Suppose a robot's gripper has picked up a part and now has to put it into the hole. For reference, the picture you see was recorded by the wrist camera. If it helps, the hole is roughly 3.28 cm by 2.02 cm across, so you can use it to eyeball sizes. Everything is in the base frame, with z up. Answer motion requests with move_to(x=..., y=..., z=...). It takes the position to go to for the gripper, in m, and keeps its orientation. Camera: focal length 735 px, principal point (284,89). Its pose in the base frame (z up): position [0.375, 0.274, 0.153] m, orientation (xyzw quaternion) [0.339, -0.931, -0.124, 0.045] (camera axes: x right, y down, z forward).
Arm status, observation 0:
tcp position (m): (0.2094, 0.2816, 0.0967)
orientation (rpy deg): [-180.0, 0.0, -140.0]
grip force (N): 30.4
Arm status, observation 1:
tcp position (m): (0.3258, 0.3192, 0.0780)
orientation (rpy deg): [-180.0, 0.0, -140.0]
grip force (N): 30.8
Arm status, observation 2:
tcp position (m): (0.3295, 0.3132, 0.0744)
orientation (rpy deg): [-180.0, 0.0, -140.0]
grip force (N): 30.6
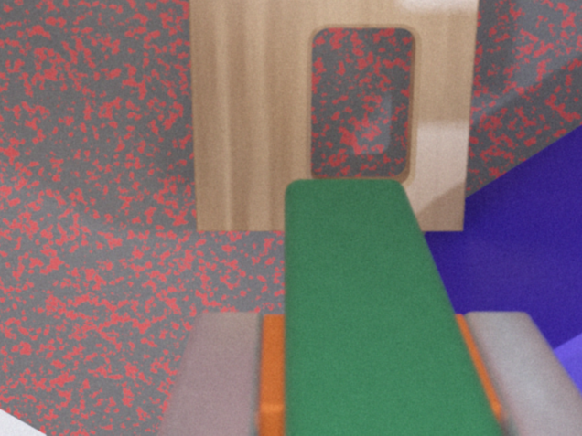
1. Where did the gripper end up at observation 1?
(0.3258, 0.3192, 0.0780)
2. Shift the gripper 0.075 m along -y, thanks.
move_to(x=0.3295, y=0.2382, z=0.0744)
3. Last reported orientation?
[-180.0, 0.0, -140.0]
